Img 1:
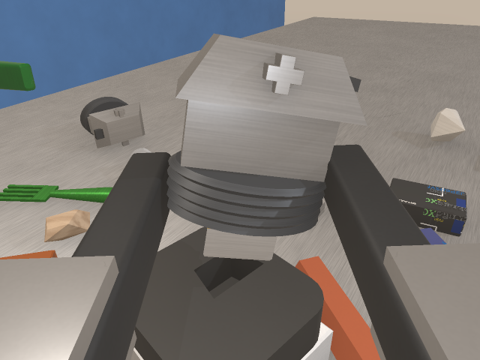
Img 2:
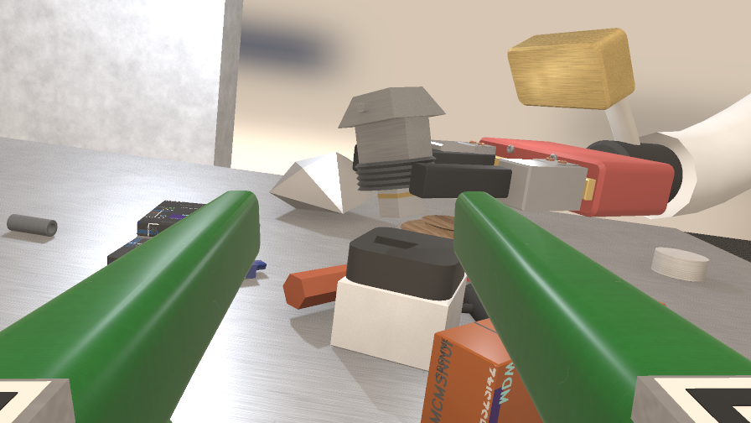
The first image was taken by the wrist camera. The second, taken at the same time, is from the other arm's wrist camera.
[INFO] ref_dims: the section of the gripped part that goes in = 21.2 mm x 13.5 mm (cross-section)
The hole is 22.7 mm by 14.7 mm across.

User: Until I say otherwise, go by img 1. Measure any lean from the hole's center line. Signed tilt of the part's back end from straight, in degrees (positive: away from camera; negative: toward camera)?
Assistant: +9°

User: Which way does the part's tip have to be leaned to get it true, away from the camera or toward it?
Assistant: Away

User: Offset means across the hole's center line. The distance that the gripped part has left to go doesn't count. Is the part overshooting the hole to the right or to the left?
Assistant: right

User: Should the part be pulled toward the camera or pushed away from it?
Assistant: pushed

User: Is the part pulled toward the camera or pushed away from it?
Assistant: pulled

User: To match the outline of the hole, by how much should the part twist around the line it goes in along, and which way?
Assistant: Anticlockwise, 35°.

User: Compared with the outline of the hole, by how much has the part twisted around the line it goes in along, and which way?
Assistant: Clockwise, 35°.

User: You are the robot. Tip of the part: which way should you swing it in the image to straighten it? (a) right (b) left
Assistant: a

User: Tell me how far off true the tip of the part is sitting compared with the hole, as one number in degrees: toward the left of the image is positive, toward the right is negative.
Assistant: 11°

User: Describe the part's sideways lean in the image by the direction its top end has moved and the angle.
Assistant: Right, 11°
